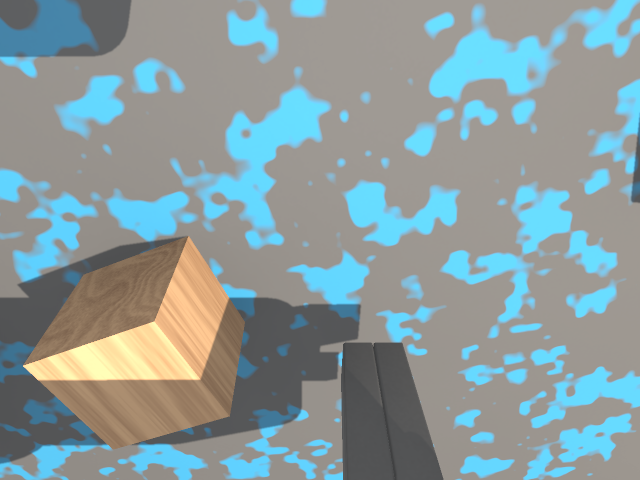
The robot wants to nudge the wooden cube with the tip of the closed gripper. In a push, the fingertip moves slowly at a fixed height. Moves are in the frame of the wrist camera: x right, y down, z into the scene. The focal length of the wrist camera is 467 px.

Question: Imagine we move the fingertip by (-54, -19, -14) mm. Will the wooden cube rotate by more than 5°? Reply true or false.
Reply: true

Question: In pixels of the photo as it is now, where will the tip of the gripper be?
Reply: (96, 278)
